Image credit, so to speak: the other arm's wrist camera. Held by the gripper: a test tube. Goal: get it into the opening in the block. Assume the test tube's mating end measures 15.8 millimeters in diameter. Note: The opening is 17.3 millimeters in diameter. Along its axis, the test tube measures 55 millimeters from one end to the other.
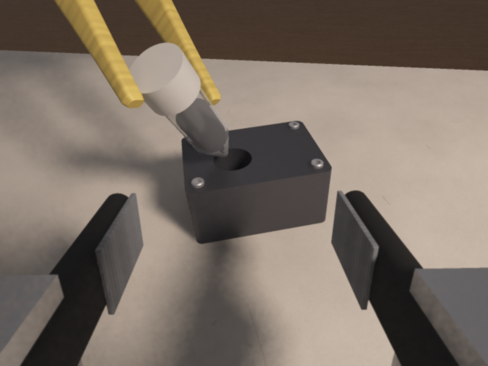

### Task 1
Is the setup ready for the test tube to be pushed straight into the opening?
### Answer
Not yet. Tilt the test tube's upper end 18 degrees right and 24 degrees to the far side, pivoting on its tip. Shift the test tube 3 mm right and 1 mm to the near side. Then guide it straight in.
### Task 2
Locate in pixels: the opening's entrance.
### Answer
(232, 159)
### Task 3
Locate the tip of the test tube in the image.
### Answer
(223, 153)
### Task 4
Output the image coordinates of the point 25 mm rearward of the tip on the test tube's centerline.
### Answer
(198, 121)
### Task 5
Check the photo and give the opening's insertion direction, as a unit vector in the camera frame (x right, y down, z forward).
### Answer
[0.06, 0.78, 0.63]
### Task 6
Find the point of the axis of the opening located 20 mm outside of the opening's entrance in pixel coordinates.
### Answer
(228, 118)
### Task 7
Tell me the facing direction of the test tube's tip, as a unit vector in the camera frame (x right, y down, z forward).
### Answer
[0.33, 0.40, 0.86]
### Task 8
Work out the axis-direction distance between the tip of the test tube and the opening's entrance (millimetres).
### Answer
3
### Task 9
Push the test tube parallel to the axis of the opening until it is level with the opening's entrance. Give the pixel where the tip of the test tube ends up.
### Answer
(224, 158)
